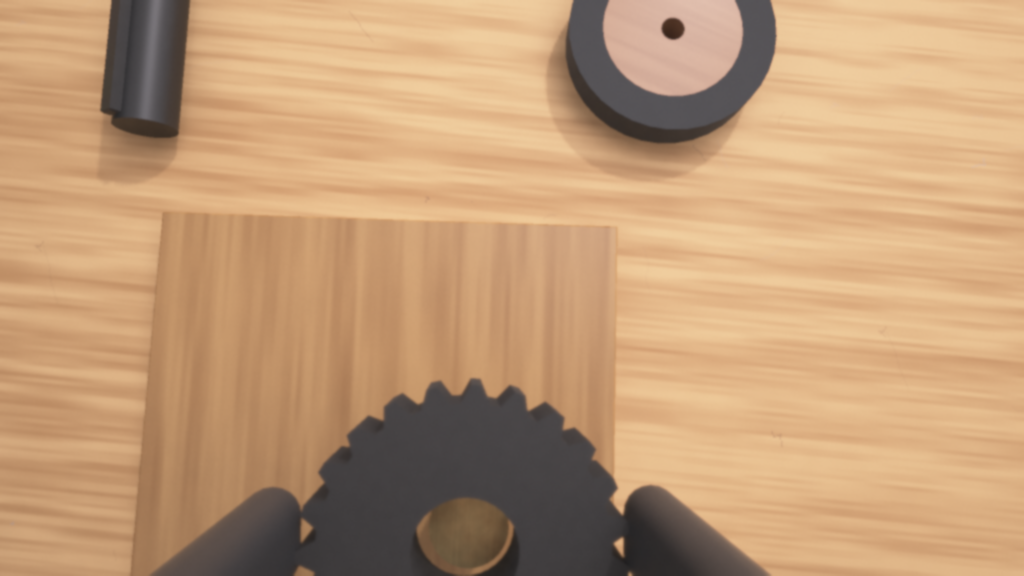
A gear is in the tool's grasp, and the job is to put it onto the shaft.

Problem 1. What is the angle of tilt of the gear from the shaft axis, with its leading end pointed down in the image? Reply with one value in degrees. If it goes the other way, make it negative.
-3
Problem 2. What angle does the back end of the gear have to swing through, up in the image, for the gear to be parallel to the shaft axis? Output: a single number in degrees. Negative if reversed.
3
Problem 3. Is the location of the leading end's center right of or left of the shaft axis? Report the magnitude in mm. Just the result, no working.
0 mm
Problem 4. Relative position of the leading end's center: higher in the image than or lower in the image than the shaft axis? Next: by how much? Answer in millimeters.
1 mm higher
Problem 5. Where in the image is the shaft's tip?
(468, 526)
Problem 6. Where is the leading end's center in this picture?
(465, 526)
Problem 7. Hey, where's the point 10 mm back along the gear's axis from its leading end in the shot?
(465, 545)
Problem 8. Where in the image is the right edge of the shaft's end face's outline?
(508, 526)
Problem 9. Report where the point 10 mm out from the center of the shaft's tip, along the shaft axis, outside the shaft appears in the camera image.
(465, 541)
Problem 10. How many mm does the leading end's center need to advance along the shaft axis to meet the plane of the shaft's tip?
Can't tell exactly from nearly end-on: probably 0 to 5 mm. A look from the side would settle it.
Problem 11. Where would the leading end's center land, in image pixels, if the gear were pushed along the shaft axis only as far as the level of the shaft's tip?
(466, 523)
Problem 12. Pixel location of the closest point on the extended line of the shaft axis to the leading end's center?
(468, 529)
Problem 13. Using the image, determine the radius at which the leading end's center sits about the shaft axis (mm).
1
